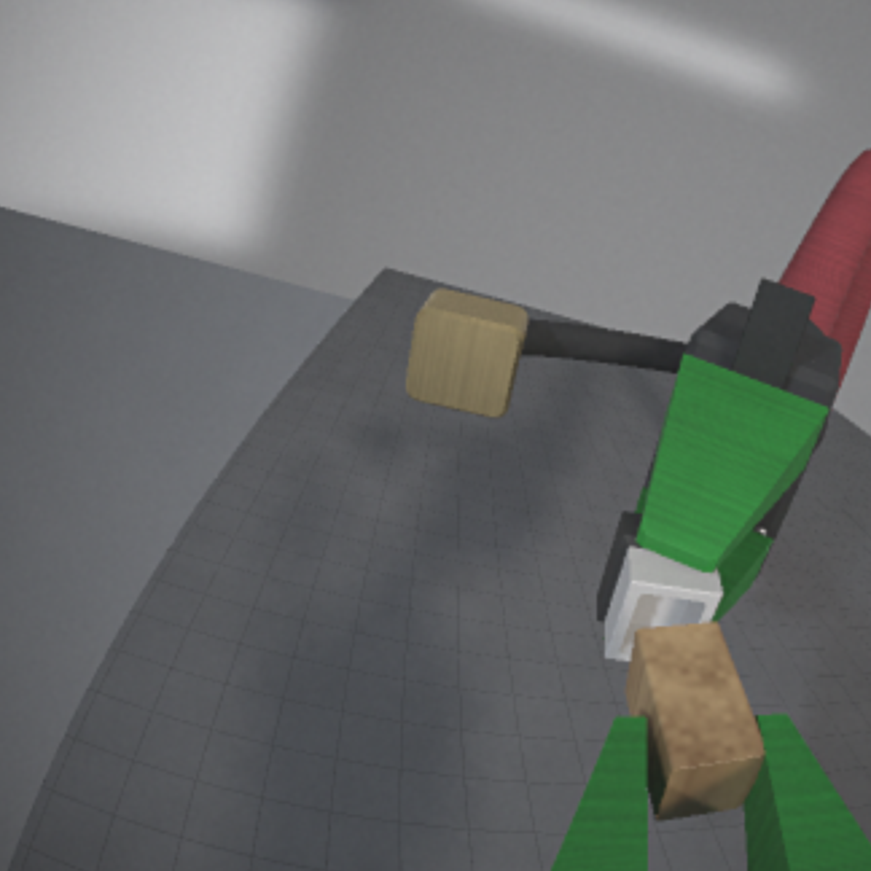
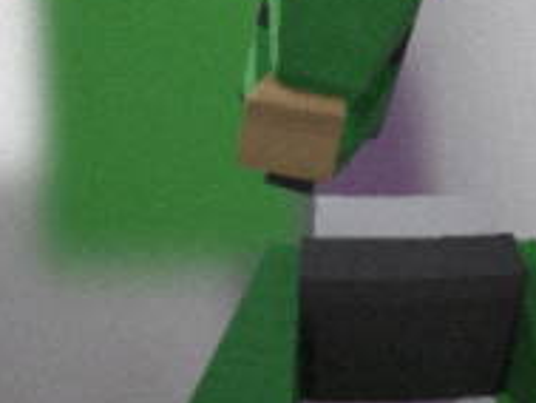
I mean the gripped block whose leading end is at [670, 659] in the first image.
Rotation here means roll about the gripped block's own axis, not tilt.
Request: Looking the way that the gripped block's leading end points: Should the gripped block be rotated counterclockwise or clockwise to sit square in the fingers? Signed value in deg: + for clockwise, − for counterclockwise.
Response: -5.6
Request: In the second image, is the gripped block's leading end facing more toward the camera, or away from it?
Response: toward
